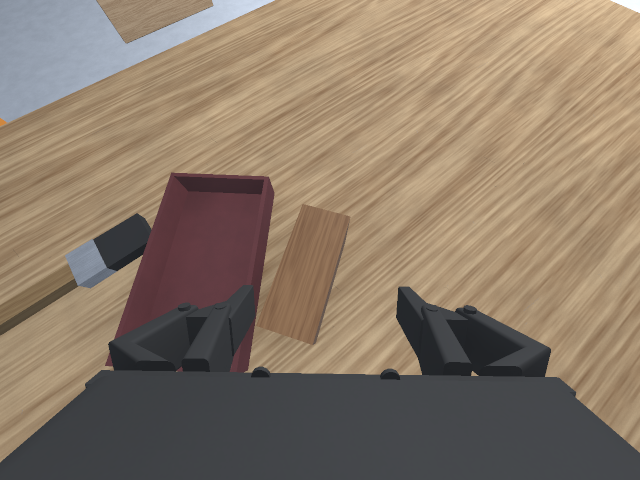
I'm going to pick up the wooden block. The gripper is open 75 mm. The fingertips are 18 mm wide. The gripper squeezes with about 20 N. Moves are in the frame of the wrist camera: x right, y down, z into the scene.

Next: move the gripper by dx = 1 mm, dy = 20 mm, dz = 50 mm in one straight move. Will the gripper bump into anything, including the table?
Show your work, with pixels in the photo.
Path of the gripper's tip: (325, 301) to (325, 312)
Height above the table: 95 mm to 41 mm
After 34 mm, a finger hits the wooden block at (267, 320).
Answer: Yes

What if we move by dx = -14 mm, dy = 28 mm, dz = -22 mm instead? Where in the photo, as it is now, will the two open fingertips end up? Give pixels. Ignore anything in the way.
(208, 378) and (379, 380)

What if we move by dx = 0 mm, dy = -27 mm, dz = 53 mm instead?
(273, 247) and (374, 248)
